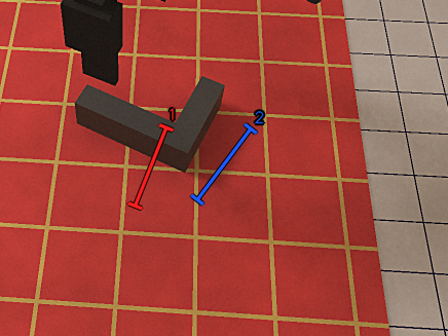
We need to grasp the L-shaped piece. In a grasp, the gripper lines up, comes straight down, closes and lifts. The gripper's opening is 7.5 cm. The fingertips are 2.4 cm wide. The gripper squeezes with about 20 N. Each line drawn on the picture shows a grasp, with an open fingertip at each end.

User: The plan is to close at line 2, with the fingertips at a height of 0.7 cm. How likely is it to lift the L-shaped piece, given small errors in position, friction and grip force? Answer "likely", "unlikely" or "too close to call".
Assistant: unlikely
